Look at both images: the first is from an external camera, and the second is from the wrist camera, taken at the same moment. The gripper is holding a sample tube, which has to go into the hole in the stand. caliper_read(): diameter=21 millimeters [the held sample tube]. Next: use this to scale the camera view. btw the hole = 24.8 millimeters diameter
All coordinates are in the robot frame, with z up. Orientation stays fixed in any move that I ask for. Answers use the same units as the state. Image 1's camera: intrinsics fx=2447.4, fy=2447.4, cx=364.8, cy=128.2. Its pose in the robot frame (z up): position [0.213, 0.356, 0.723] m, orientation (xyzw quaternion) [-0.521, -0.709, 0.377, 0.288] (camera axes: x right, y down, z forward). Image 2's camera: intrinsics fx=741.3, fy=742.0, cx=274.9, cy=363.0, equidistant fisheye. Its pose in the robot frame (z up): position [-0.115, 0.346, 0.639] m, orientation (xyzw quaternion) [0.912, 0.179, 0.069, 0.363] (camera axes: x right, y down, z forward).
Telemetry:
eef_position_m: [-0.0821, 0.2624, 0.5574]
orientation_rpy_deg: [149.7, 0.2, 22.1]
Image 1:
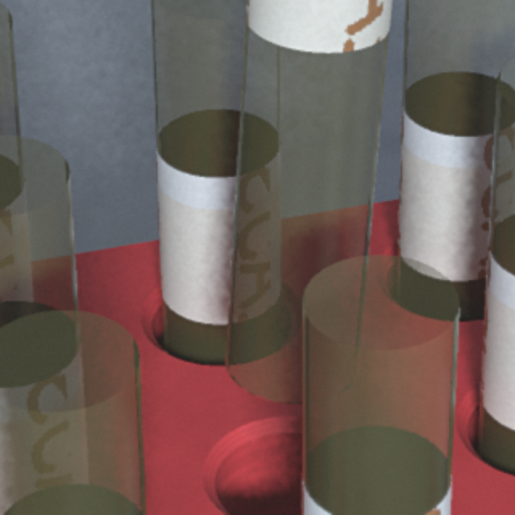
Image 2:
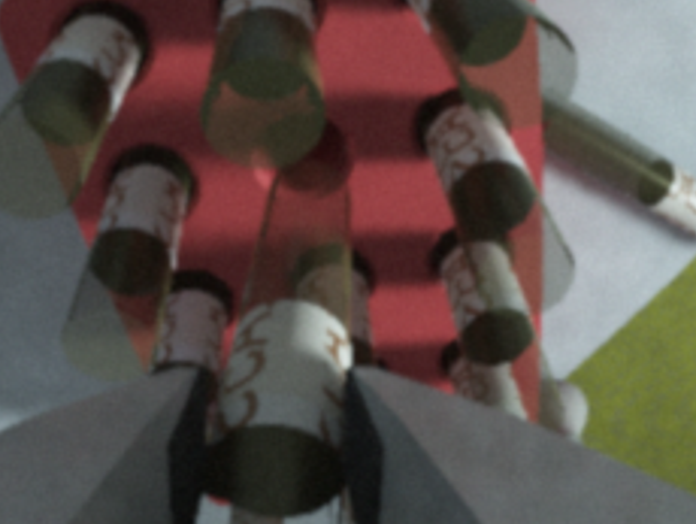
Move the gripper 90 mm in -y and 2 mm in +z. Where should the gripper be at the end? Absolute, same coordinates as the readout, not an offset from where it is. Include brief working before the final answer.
Now at [-0.0821, 0.2624, 0.5574]
Move by [0.0000, -0.0900, 0.0020]
x: -0.0821 + 0.0000 = -0.0821
y: 0.2624 - 0.0900 = 0.1724
z: 0.5574 + 0.0020 = 0.5594
Answer: [-0.0821, 0.1724, 0.5594]

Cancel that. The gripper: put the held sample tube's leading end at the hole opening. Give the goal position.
[-0.0830, 0.2619, 0.5351]
